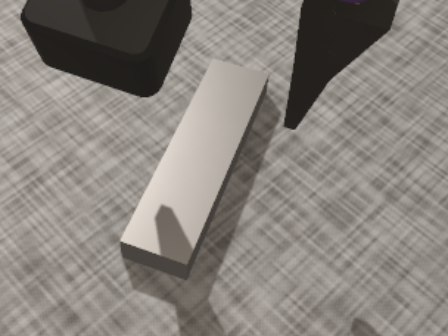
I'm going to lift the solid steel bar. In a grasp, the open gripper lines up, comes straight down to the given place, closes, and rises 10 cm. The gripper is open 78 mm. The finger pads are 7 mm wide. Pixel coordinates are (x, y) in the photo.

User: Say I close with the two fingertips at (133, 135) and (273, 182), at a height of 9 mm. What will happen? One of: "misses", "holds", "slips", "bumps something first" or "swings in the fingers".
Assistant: holds
